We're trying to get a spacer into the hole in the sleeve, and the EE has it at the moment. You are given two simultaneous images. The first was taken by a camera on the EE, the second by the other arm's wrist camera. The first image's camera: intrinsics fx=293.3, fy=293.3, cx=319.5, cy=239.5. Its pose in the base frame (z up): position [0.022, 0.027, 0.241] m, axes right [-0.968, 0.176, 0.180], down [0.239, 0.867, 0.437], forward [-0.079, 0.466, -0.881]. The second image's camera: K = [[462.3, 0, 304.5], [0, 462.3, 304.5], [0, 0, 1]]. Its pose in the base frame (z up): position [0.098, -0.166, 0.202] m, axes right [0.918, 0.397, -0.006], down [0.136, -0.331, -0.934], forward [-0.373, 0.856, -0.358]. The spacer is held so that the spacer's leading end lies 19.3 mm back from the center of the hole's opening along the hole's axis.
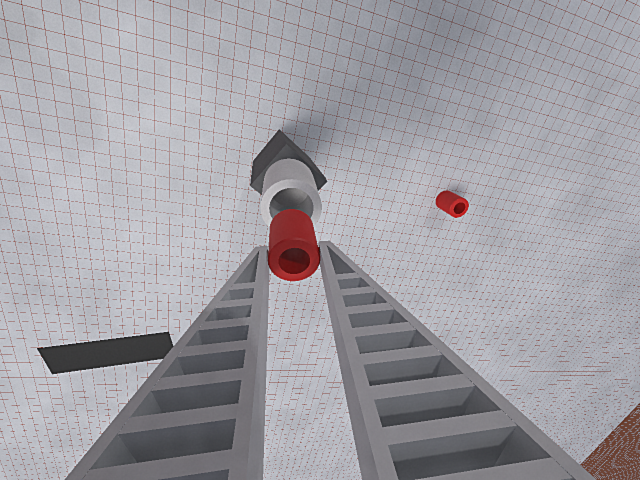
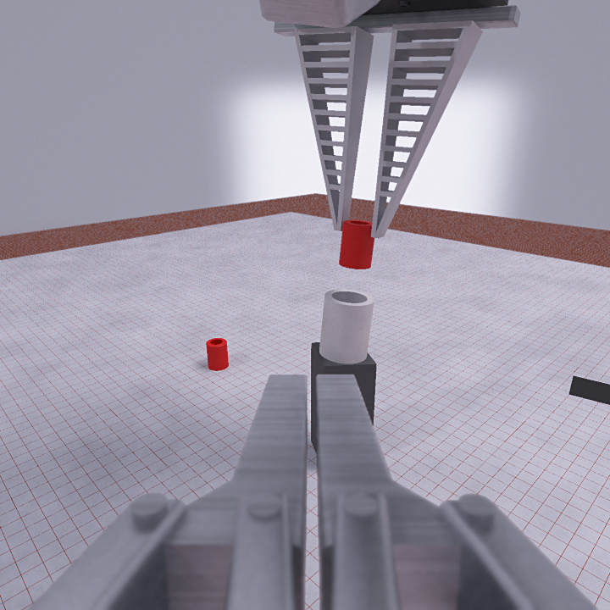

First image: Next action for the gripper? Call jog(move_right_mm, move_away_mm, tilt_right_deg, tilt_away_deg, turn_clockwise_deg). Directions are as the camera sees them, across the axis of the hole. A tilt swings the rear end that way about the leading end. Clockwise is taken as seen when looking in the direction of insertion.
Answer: jog(0.7, -0.7, 0, 0, 0)
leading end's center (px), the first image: (291,229)
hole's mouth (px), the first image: (291,208)
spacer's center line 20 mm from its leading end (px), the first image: (293,254)
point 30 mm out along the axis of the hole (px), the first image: (294,240)
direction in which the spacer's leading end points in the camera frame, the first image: [-0.12, -0.50, 0.86]
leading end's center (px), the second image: (354,265)
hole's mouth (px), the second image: (349,297)
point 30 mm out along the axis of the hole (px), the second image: (355,246)
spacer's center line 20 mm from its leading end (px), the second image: (358,230)
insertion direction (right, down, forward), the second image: [-0.08, 0.94, 0.34]
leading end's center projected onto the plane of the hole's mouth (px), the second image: (351,297)
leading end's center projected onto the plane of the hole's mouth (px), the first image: (290,210)
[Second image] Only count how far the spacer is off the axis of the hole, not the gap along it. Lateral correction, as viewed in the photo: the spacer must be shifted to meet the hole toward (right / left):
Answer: Left
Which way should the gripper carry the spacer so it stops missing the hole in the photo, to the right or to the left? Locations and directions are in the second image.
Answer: It should carry it to the left.
